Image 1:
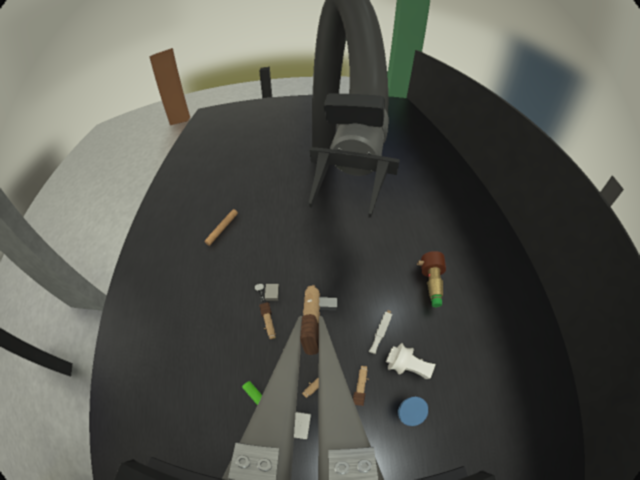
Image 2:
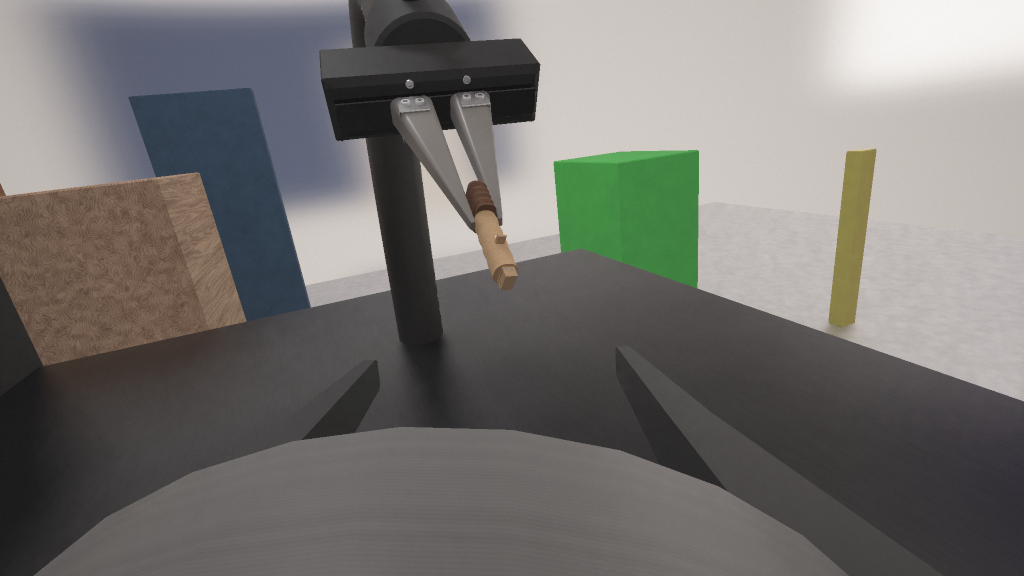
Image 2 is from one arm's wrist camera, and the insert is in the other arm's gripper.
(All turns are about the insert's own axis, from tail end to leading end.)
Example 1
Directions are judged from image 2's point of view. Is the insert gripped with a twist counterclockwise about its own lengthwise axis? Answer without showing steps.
No
